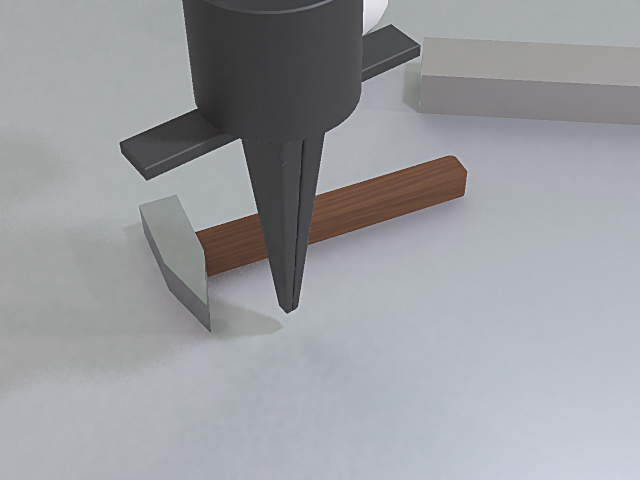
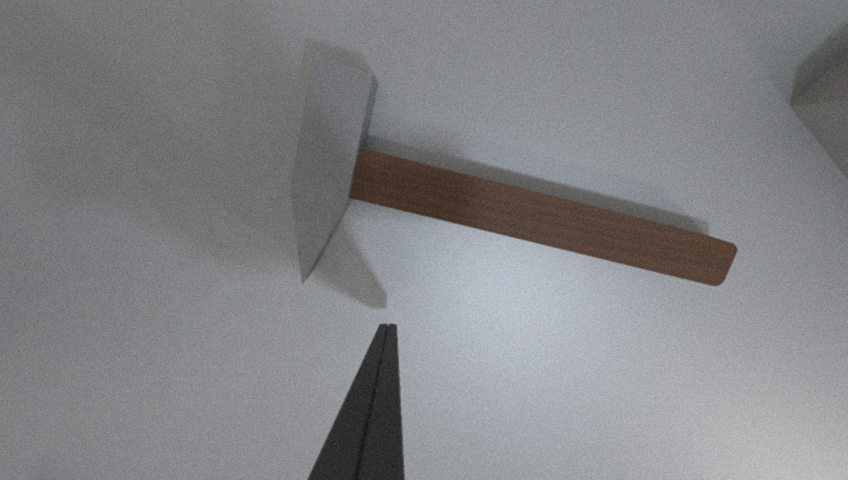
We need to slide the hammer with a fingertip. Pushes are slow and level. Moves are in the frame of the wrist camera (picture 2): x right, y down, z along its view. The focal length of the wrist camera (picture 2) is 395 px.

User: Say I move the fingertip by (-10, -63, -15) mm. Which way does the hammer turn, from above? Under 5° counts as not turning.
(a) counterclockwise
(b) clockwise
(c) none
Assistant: c
